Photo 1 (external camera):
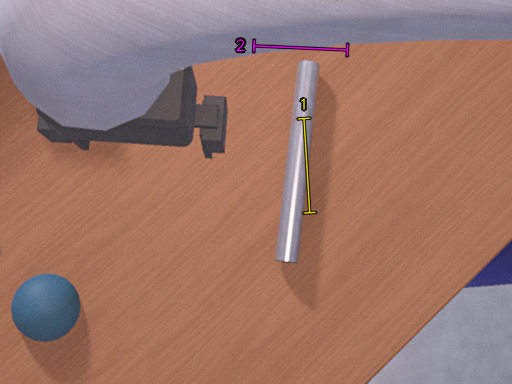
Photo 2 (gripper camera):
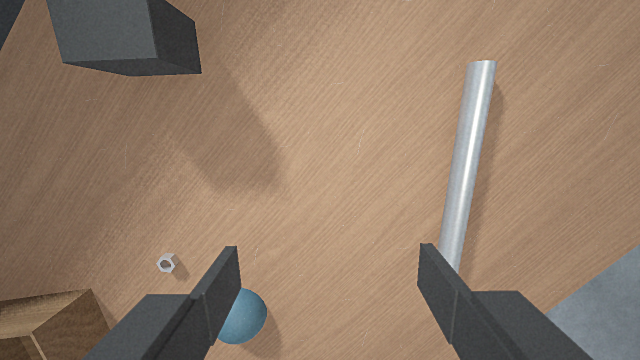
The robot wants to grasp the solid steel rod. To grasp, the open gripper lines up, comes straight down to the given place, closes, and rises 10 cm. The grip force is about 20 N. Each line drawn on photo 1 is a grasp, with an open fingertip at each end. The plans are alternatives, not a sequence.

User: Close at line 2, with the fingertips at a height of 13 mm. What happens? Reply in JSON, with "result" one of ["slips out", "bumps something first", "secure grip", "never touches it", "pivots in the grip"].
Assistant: {"result": "never touches it"}

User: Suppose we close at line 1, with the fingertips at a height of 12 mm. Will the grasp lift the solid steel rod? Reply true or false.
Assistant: false
